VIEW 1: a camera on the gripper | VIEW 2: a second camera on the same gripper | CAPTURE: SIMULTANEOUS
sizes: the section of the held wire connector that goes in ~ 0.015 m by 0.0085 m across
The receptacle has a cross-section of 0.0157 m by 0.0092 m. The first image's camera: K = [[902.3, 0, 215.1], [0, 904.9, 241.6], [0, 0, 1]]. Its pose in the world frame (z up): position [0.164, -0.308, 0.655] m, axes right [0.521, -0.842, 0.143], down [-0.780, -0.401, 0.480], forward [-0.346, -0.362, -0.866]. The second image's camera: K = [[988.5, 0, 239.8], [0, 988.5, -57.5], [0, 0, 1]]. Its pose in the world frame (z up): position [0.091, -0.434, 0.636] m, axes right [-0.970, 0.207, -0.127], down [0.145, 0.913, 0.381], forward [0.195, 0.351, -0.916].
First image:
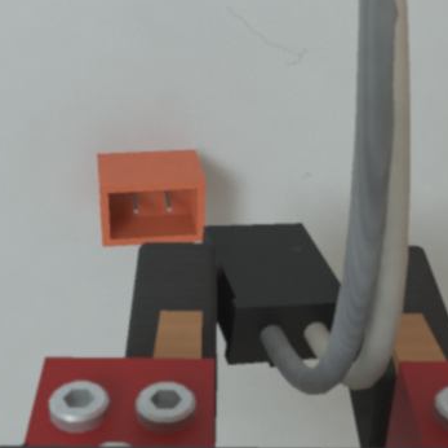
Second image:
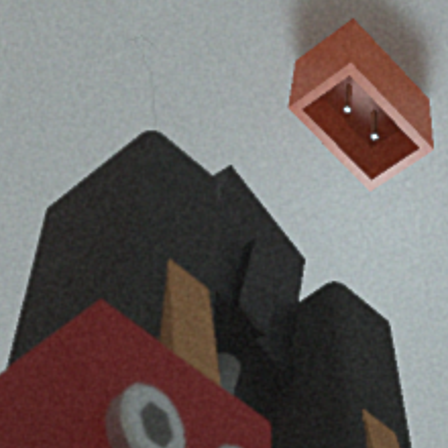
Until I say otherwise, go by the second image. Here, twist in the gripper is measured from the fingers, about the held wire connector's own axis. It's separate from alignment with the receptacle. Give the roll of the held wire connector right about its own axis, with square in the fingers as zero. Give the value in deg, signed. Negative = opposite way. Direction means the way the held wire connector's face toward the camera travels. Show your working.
Across its leading end, its midline runs from (203, 180) to (277, 273)
Square in the fingers, that would run from (199, 182) to (282, 271)
So it's rolled about 5° right
Final answer: +5
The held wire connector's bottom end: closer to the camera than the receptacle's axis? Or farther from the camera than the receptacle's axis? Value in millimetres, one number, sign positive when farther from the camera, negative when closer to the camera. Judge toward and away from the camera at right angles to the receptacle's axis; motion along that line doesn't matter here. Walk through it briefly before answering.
The second image: leading end at (240, 227), receptacle at (360, 128)
The first image: leading end at (249, 248), receptacle at (153, 214)
Let g be the gap along the axis, d the offset away from the second image's camera, and s the offset to the right in the second image
s ≈ -14.3 mm
In the second image it looks 12.4 mm out along the axis: 0.54 g + 0.84 d + 0.07 s = 12.4
In the first image it looks 7.5 mm out along the axis: 0.46 g - 0.73 d + 0.51 s = 7.5
Solving: g = 28.5 mm, d = -2.3 mm
Final answer: -2.3
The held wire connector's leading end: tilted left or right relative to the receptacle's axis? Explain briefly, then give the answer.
Leading end at (240, 227)
10 mm back along its center line: (226, 277)
If it were straight, that would be at (229, 285)
The difference has a component of 3.4 px left
At about 8.99 px/mm, that's 3.4 / 8.99 = 0.4 mm
Its rear end leans asin(0.4 / 10) = 2° that way, so its leading end points right
Final answer: right
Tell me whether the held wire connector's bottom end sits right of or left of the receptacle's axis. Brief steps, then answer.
Leading end at (240, 227), receptacle at (360, 128)
Gap along the axis ≈ 28.3 mm
Pushed straight in, it lands at (265, 103)
Its miss has a component of 97.7 px left
Scale that way ≈ 6.86 px/mm
Offset = 97.7 / 6.86 = 14.2 mm
Final answer: left
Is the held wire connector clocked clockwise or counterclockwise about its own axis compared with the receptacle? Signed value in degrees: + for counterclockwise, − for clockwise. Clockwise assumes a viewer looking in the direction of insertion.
-5
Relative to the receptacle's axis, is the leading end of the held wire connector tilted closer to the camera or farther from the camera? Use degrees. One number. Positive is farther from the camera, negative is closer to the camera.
+6
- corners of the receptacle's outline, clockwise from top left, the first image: (107, 192), (197, 188), (197, 234), (110, 239)
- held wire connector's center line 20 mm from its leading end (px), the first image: (290, 328)
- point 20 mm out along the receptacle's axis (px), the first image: (164, 271)
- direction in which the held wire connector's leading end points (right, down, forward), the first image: [-0.24, -0.51, 0.82]
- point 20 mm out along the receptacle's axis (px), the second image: (358, 215)
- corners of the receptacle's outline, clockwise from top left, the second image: (301, 109), (349, 74), (420, 148), (371, 180)
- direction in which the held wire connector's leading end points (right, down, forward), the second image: [0.16, -0.28, 0.95]
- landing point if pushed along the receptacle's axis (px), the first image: (221, 169)
